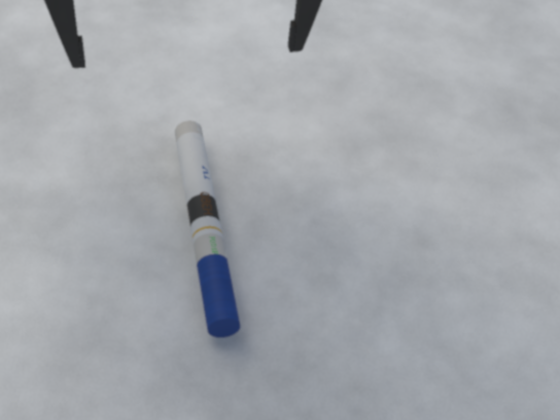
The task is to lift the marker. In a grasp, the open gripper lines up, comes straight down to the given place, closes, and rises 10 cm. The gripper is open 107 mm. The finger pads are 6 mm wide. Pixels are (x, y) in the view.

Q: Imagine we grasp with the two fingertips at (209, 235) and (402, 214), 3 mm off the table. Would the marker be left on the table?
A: Yes
